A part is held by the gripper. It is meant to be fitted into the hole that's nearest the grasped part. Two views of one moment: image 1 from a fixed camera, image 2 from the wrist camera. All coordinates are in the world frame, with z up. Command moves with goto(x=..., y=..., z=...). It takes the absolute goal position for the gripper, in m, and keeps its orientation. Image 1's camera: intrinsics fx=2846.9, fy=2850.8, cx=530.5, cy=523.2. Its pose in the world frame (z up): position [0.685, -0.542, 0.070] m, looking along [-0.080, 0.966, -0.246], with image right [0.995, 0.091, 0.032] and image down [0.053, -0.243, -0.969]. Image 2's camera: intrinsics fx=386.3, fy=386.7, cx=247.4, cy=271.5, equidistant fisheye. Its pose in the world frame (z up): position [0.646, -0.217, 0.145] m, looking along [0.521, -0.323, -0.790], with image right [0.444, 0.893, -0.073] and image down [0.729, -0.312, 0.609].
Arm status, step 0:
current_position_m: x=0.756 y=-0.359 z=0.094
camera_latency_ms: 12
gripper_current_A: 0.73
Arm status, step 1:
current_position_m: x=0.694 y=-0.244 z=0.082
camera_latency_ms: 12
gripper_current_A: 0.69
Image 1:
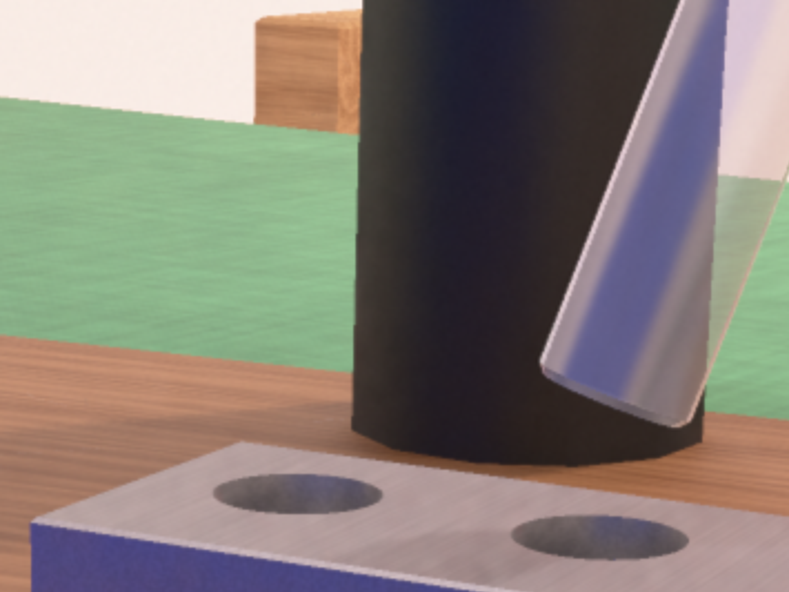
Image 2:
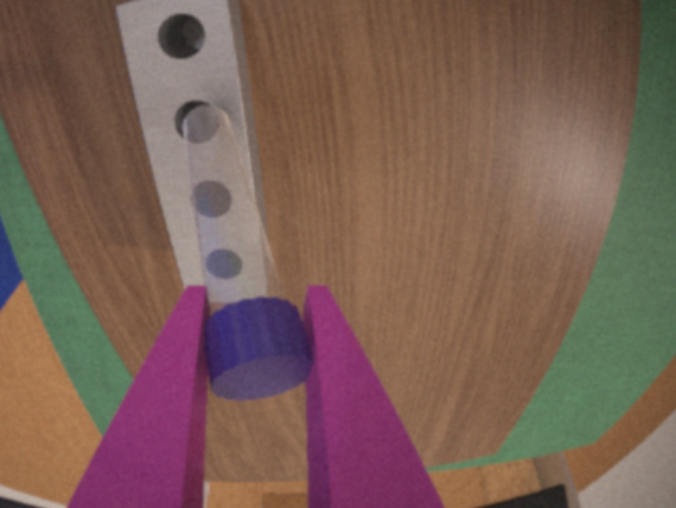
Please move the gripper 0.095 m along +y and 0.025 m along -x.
goto(x=0.669, y=-0.149, z=0.082)

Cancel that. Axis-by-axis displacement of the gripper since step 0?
x=-0.062 y=0.115 z=-0.012
